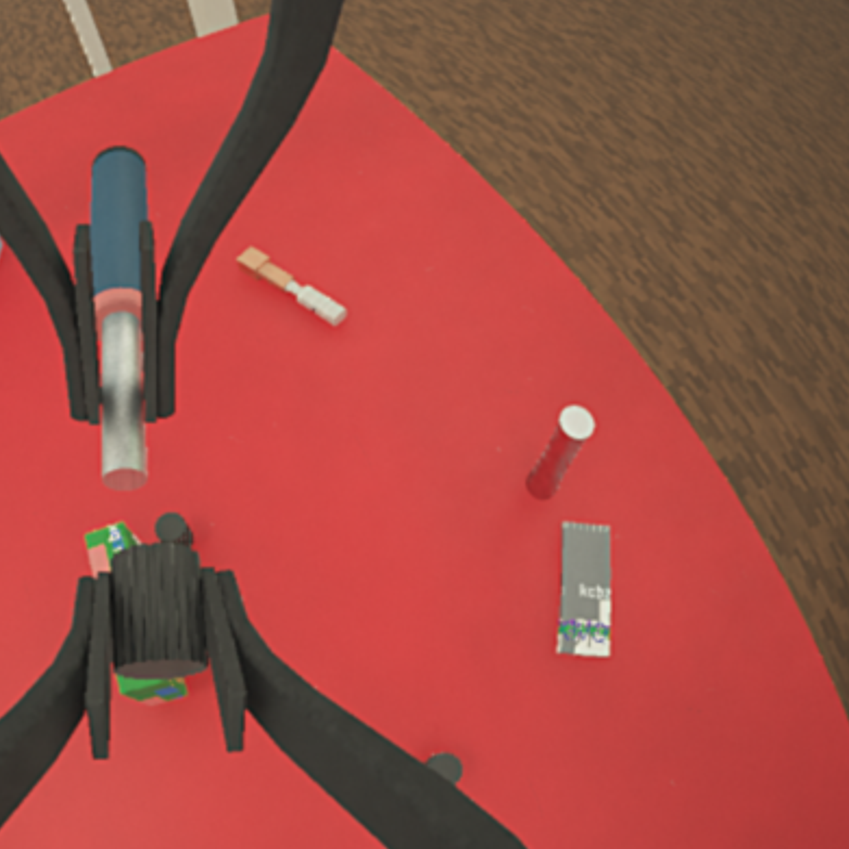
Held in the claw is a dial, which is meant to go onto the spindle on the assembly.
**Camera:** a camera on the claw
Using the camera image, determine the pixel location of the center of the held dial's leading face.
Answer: (155, 559)
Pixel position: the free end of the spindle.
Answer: (124, 479)
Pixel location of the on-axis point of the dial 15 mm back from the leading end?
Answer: (159, 638)
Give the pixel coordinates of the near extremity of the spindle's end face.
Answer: (123, 467)
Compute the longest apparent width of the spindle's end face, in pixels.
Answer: 45
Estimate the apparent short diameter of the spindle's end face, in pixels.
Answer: 23
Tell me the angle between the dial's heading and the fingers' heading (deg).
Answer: 42
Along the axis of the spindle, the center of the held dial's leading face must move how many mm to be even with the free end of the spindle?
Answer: 14.4 mm
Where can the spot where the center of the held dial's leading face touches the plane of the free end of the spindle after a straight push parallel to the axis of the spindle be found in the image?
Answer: (151, 491)
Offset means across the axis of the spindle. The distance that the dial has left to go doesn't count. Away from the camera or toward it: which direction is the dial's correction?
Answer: Toward the camera.
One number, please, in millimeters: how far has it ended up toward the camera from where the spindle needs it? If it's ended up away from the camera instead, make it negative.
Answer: -4.8 mm
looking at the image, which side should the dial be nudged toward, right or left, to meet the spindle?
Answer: left
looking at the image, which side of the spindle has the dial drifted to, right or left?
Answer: right
